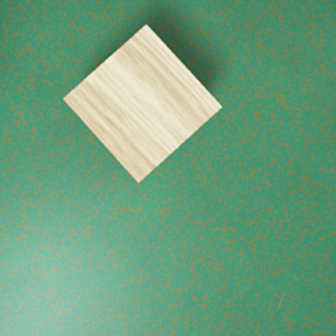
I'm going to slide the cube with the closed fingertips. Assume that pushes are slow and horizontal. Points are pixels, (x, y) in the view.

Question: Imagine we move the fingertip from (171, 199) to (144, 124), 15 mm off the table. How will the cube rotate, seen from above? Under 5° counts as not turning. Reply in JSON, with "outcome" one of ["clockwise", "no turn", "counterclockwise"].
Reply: {"outcome": "no turn"}
